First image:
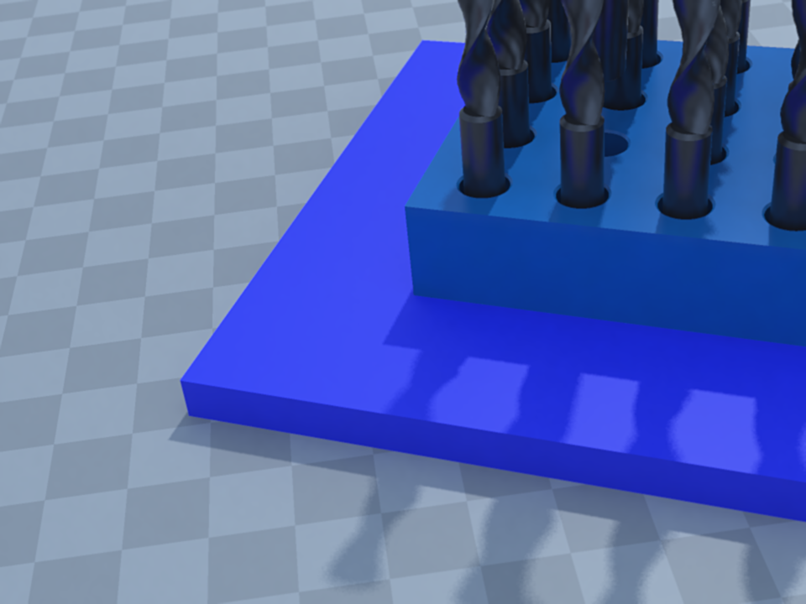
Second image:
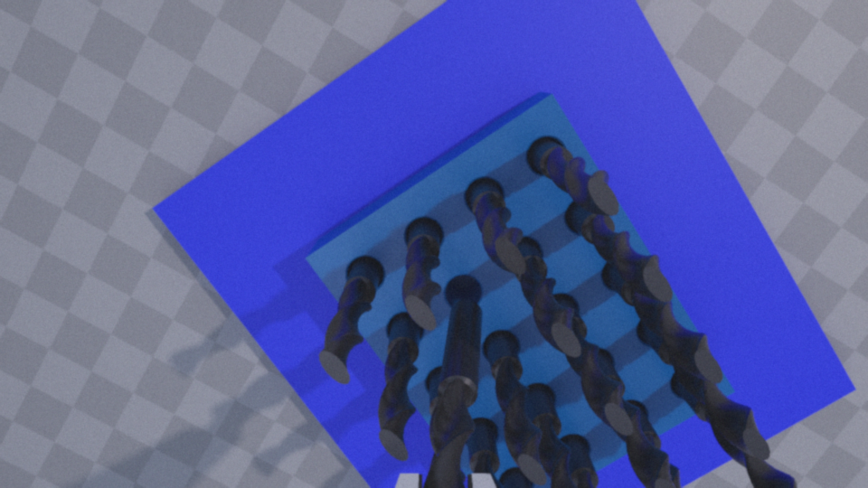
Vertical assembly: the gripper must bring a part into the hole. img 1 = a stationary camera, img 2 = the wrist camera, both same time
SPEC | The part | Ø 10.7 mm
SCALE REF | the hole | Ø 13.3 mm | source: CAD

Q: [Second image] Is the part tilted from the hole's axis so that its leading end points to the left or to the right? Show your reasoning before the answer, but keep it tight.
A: Leading end at (466, 312)
50 mm back along its center line: (457, 398)
If it were straight, that would be at (476, 377)
The difference has a component of 21.9 px to the left
At about 3.81 px/mm, that's 21.9 / 3.81 = 5.7 mm
Its tail end leans asin(5.7 / 50) = 7° that way, so its leading end points to the right
So: Right

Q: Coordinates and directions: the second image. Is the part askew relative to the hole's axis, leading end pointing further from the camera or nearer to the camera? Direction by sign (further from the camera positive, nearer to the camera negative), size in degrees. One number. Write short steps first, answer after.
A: If it were straight, the part would be seen about 20° from end-on
It's seen about 27° from end-on
Its tail end leans 27 - 20 = 7° further from the camera, so its leading end points nearer to the camera
So: -7

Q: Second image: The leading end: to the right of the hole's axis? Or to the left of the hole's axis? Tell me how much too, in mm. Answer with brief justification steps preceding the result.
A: Leading end at (466, 312), hole at (463, 293)
Gap along the axis ≈ 20.8 mm
Pushed straight in, it lands at (463, 293)
Its miss has a component of 0.2 px to the right
Scale that way ≈ 2.77 px/mm
Offset = 0.2 / 2.77 = 0.1 mm
So: Right, 0.1 mm
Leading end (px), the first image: (604, 71)
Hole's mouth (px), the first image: (603, 143)
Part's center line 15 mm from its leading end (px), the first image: (605, 21)
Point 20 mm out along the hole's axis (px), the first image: (603, 74)
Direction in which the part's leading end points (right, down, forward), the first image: [0.09, 0.69, 0.72]
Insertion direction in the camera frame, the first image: [0.09, 0.80, 0.60]
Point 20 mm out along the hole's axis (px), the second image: (466, 311)
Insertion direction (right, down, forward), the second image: [0.00, -0.24, 0.97]
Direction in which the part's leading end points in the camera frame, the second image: [0.09, -0.36, 0.93]
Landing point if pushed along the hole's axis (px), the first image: (603, 143)

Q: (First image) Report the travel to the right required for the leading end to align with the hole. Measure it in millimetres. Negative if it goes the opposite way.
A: -0.1

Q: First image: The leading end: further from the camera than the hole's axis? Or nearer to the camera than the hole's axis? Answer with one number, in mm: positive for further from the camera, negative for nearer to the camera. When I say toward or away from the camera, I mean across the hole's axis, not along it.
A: 0.0
